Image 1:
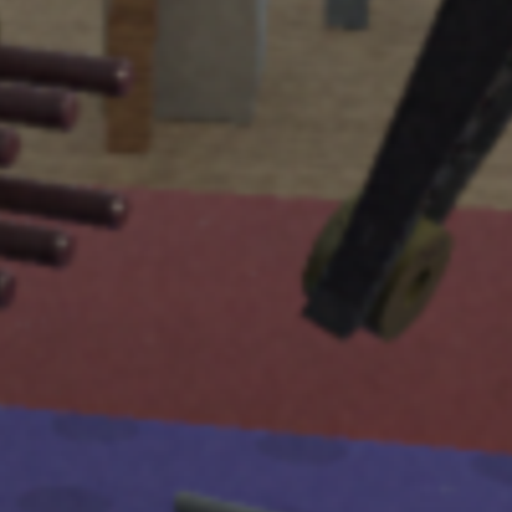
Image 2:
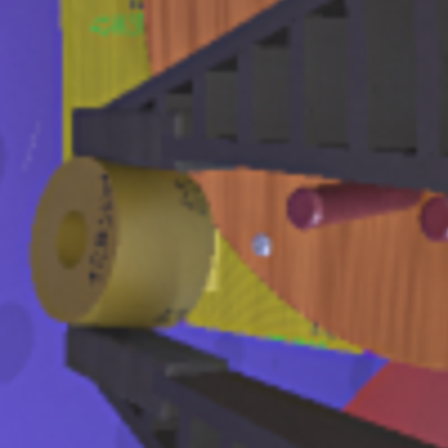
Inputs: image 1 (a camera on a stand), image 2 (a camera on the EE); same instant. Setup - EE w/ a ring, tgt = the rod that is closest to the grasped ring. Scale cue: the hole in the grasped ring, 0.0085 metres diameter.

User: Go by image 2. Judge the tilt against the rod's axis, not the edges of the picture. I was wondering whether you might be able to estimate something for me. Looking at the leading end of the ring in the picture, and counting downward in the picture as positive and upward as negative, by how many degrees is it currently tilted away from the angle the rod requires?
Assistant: +12°

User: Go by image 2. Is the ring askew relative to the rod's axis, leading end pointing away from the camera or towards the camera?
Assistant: Towards
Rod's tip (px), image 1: [124, 212]
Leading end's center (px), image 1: [336, 243]
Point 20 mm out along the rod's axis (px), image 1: [220, 227]
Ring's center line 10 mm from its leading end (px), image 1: [381, 267]
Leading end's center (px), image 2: [166, 249]
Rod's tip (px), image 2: [301, 209]
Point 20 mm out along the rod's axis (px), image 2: [245, 218]
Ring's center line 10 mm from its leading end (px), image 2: [114, 244]
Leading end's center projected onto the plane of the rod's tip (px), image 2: [298, 226]
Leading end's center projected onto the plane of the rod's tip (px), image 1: [129, 210]
